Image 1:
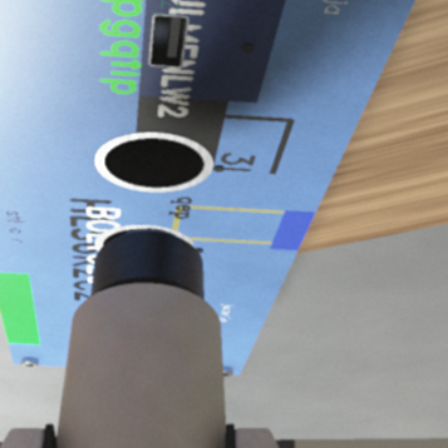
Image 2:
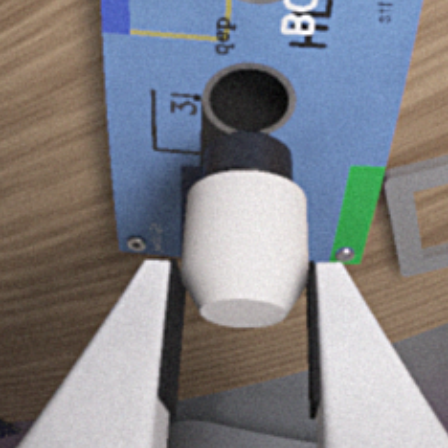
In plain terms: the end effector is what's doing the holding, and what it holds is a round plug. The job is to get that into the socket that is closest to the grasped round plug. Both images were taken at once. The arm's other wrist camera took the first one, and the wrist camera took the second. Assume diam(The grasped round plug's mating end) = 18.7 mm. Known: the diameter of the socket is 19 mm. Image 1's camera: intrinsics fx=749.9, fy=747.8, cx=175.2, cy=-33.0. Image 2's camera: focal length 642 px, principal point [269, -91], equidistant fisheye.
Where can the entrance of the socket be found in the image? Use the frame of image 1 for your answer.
[154, 163]
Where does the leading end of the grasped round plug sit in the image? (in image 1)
[149, 252]
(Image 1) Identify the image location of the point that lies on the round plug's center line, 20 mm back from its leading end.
[144, 366]
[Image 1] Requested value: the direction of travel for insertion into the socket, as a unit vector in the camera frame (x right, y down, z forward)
[0.02, -0.72, 0.69]
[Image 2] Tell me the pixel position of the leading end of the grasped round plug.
[248, 147]
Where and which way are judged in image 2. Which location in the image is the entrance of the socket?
[249, 101]
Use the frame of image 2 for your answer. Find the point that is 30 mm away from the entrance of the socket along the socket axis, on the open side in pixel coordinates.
[247, 189]
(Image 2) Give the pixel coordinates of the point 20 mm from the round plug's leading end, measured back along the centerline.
[246, 228]
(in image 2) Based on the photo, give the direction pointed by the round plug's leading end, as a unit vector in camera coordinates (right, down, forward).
[0.00, -0.54, 0.84]
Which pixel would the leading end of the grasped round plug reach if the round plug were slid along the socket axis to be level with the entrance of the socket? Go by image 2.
[249, 101]
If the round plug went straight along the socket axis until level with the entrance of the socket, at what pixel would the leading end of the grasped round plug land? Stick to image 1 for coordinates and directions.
[153, 163]
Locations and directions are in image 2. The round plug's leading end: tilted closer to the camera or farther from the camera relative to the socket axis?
closer
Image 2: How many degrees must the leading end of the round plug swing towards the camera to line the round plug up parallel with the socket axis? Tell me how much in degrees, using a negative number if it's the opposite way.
-13
